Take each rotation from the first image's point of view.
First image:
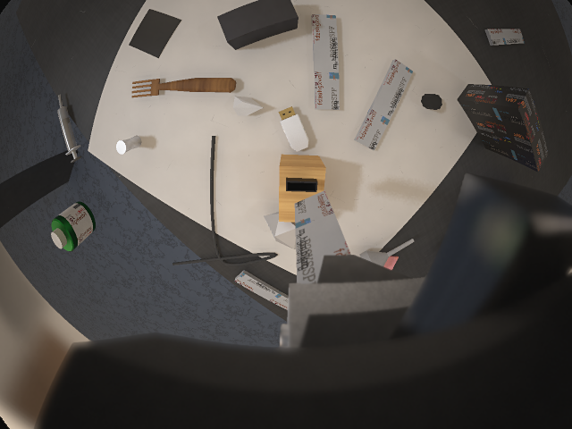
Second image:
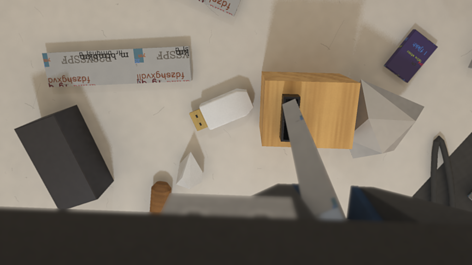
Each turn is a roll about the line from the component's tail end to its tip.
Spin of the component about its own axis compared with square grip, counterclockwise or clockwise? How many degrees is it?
Counterclockwise, 27 degrees

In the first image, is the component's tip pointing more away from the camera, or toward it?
Away
